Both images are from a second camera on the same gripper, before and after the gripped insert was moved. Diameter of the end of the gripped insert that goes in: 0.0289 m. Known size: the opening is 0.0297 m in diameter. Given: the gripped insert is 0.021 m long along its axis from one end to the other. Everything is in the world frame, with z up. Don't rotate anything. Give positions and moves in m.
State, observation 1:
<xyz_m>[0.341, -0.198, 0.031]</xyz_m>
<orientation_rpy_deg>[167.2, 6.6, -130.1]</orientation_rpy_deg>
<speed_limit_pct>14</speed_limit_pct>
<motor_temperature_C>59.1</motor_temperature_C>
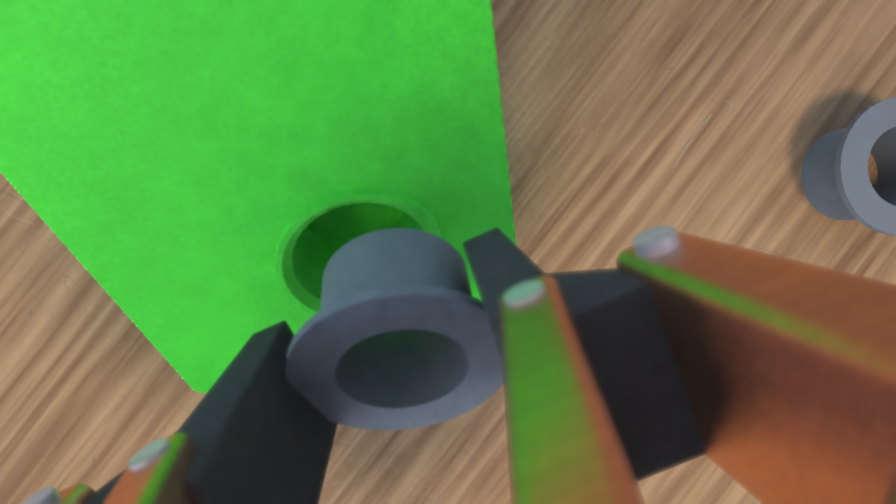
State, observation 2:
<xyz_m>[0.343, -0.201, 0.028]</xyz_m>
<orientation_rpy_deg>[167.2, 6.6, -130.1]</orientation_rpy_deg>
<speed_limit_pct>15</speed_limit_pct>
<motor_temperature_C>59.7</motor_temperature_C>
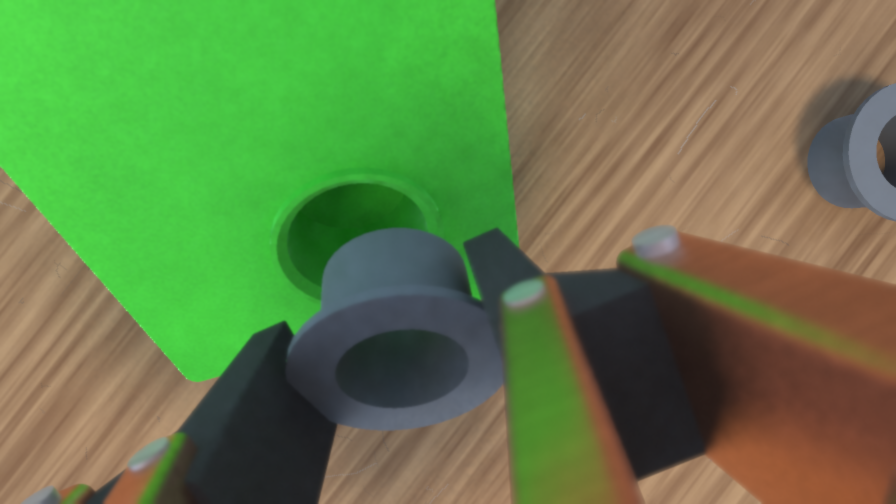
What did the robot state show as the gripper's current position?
[0.343, -0.201, 0.028]
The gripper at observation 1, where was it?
[0.341, -0.198, 0.031]
